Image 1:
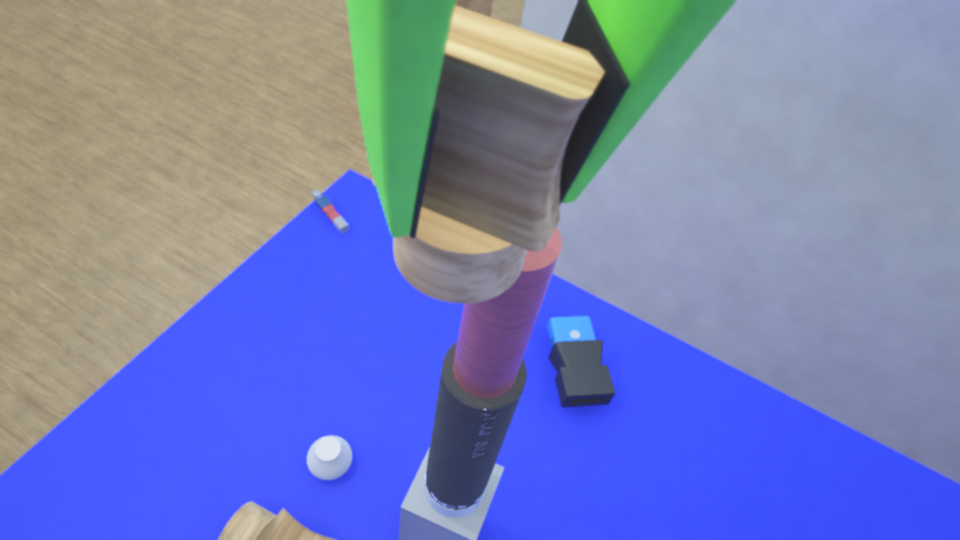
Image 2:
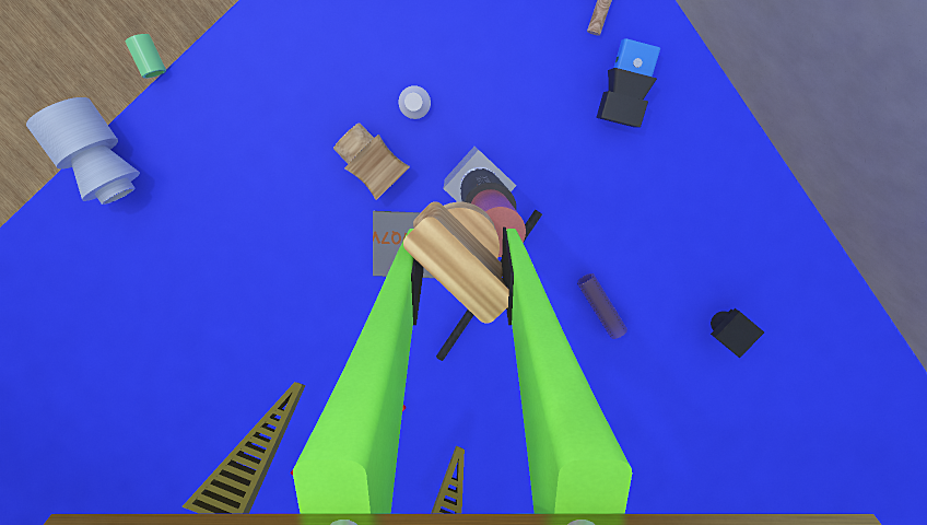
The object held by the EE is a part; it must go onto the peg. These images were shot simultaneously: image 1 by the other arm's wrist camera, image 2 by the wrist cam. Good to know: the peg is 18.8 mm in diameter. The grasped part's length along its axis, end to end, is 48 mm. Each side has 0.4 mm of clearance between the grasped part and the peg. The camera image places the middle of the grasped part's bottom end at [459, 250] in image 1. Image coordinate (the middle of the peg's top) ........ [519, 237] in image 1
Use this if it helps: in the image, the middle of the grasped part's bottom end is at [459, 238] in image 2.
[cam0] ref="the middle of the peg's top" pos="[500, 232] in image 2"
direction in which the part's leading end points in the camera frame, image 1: [-0.11, 0.61, 0.78]
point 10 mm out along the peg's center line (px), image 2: [502, 237]
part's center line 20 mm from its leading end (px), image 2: [459, 250]
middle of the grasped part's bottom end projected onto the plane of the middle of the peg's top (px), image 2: [459, 237]
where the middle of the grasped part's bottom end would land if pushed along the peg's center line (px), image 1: [458, 257]
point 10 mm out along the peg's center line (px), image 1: [527, 205]
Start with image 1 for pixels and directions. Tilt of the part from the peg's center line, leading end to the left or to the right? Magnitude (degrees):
right, 1 degree
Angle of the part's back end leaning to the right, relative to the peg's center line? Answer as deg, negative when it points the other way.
-1
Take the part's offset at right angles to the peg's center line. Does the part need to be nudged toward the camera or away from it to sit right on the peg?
Away from it
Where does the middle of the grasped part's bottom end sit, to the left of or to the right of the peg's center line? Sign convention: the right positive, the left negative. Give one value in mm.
-12
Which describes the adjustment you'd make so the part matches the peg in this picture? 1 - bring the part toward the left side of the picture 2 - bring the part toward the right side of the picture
2
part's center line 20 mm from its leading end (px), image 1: [468, 180]
